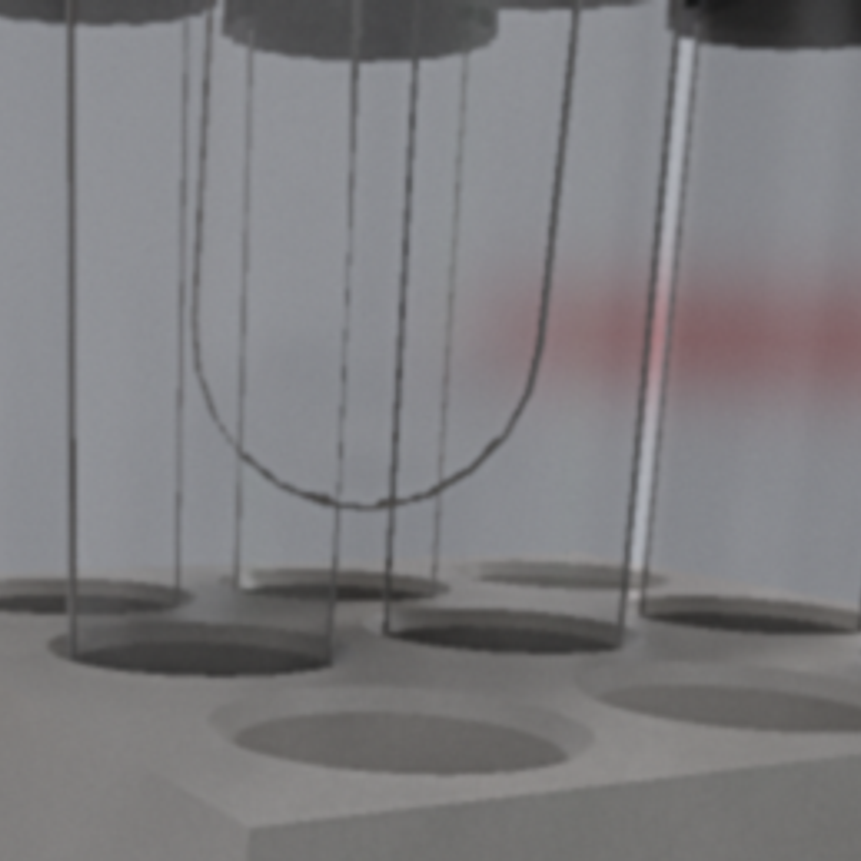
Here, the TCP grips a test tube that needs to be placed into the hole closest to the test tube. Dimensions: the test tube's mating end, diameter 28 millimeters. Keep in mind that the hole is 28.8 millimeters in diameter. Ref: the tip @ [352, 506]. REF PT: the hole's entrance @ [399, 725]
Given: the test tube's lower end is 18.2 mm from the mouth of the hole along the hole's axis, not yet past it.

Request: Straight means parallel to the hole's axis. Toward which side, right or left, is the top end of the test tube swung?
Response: right
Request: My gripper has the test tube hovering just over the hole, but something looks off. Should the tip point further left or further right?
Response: Further right.
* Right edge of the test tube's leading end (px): [386, 509]
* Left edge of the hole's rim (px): [231, 717]
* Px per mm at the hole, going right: 11.8
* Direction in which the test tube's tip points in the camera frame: [-0.06, 0.96, 0.26]
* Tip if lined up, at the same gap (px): [412, 508]
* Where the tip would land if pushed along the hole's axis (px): [342, 723]
